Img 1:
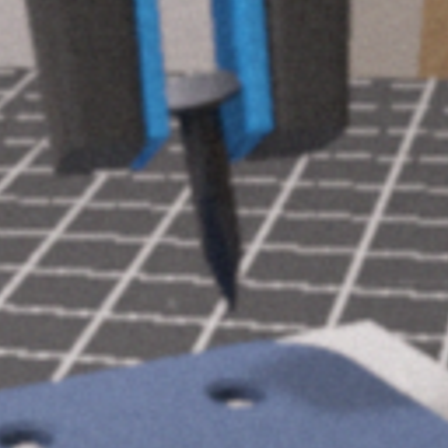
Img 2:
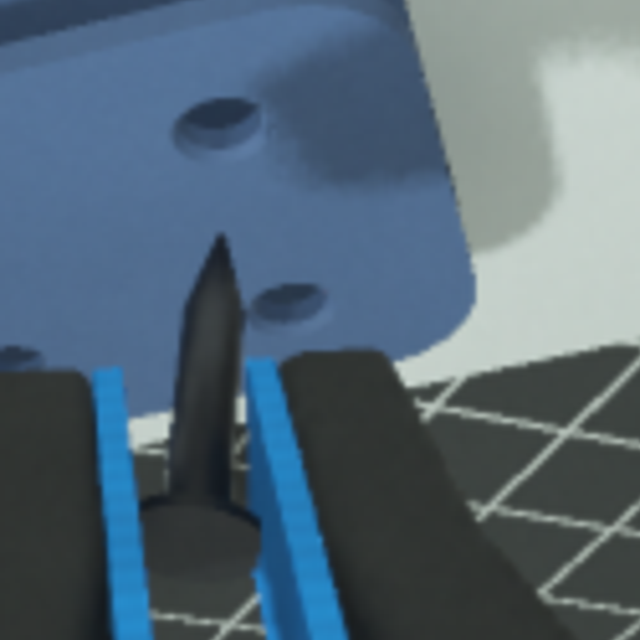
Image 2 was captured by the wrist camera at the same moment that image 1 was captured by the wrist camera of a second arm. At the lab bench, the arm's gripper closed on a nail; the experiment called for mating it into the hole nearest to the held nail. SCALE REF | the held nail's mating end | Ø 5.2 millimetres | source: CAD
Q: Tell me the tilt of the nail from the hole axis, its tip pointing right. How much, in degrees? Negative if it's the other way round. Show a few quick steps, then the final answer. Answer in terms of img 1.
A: Tip at (232, 311)
20 mm back along its center line: (206, 156)
If it were straight, that would be at (236, 150)
The difference has a component of 30.2 px left
At about 8.6 px/mm, that's 30.2 / 8.6 = 3.5 mm
Its back end leans asin(3.5 / 20) = 10° that way, so its tip points right
Answer: 10
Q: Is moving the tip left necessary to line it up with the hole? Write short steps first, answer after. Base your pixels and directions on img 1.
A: Tip at (232, 311), hole at (238, 391)
Gap along the axis ≈ 11.0 mm
Pushed straight in, it lands at (229, 393)
Its miss has a component of 8.9 px left
Scale that way ≈ 8.02 px/mm
Offset = 8.9 / 8.02 = 1.1 mm
Answer: no
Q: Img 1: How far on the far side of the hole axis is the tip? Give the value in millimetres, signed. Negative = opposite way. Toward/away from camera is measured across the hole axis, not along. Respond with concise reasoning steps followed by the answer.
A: Img 1: tip at (232, 311), hole at (238, 391)
Img 2: tip at (221, 236), hole at (222, 131)
Let g be the gap along the axis, d the offset away from img 1's camera, and s the offset to the right in img 1
s ≈ -1.1 mm
In img 1 it looks 9.8 mm out along the axis: 0.92 g + 0.4 d = 9.8
In img 2 it looks 8.6 mm out along the axis: 0.78 g - 0.59 d + 0.21 s = 8.6
Solving: g = 10.9 mm, d = -0.6 mm
Answer: -0.6
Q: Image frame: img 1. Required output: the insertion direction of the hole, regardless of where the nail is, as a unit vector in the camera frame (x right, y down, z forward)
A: [0.06, 0.86, 0.50]
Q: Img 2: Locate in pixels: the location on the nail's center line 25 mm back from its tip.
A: (195, 505)
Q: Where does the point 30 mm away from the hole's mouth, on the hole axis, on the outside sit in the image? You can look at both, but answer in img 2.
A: (262, 432)
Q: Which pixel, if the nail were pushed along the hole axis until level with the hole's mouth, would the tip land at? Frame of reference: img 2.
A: (208, 134)
